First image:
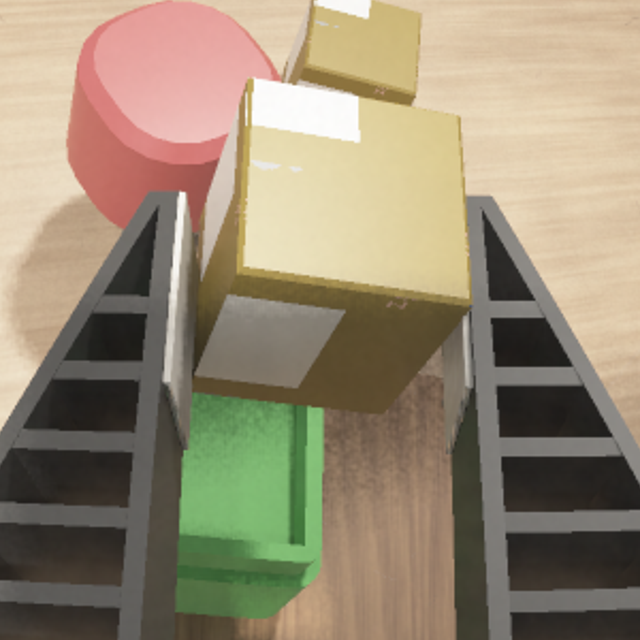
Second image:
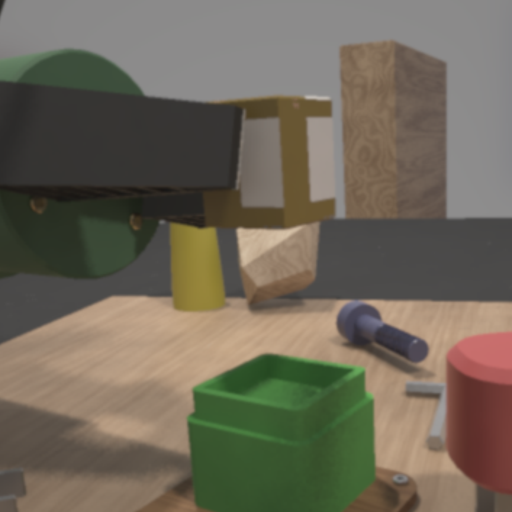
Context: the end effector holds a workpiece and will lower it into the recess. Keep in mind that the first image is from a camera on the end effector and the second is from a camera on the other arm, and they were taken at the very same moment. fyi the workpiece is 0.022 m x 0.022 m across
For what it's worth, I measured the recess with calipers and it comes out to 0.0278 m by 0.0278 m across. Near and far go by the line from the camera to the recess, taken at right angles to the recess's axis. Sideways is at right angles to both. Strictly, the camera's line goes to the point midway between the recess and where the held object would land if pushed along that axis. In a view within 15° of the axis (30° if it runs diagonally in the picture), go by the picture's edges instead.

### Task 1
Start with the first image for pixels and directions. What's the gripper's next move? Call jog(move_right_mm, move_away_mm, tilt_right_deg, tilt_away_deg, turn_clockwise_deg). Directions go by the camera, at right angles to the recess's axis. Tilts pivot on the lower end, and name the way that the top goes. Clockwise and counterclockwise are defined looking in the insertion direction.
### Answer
jog(-0.8, -1.8, 0, 0, 0)
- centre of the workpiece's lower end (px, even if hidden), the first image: [288, 316]
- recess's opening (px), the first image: [213, 444]
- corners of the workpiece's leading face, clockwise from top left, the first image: [203, 225], [374, 250], [376, 411], [191, 390]
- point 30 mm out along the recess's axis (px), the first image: [257, 359]
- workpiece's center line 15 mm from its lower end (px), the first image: [322, 252]
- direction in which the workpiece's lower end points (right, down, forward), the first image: [-0.26, 0.46, 0.85]
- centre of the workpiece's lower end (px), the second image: [272, 222]
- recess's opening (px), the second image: [280, 378]
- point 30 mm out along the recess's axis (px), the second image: [273, 260]
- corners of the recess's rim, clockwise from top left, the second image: [202, 387], [267, 355], [355, 369], [296, 406]
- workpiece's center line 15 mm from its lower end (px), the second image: [268, 157]
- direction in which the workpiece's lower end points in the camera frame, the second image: [0.05, 0.97, 0.24]
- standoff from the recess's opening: 3.93 cm
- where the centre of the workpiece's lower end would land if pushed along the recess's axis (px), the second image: [281, 380]
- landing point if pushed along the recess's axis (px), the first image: [223, 436]
